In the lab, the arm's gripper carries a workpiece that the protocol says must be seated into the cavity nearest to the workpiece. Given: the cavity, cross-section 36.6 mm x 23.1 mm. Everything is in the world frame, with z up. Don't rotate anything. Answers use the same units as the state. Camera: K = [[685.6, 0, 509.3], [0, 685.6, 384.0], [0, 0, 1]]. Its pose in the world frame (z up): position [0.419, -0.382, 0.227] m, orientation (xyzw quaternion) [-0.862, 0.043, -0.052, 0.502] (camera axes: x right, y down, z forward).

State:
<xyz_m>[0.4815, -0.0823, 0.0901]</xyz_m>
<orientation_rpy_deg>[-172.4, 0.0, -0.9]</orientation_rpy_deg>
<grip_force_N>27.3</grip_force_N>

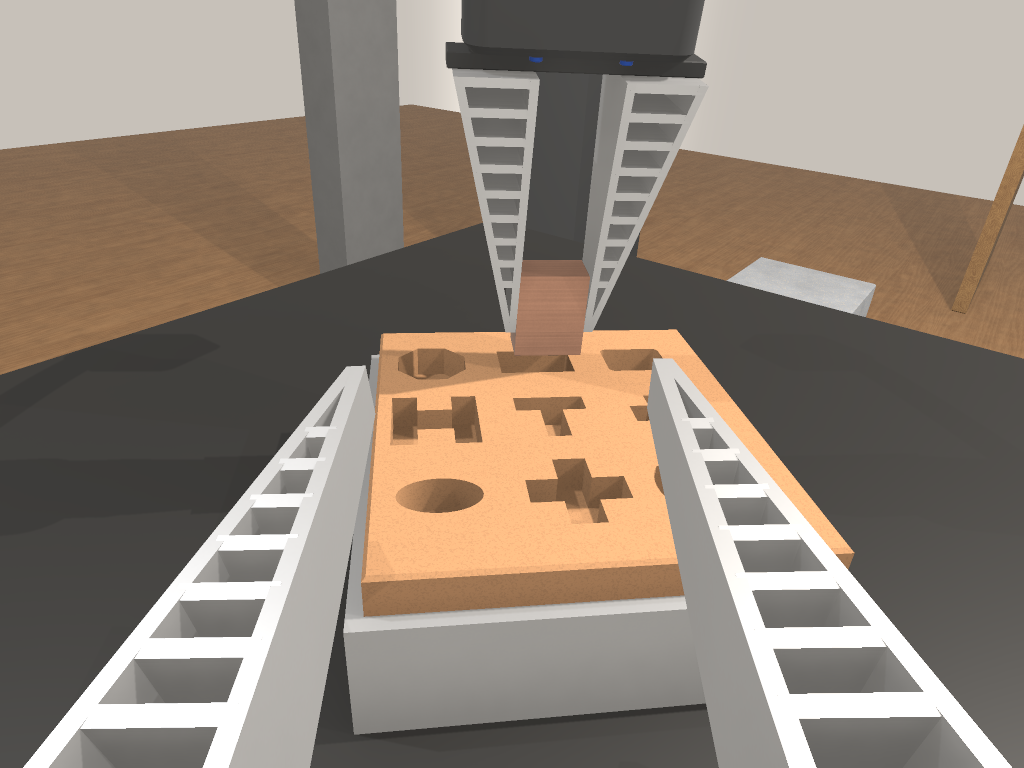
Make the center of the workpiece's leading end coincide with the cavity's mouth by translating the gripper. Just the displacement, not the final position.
[-0.0041, 0.0017, -0.0096]
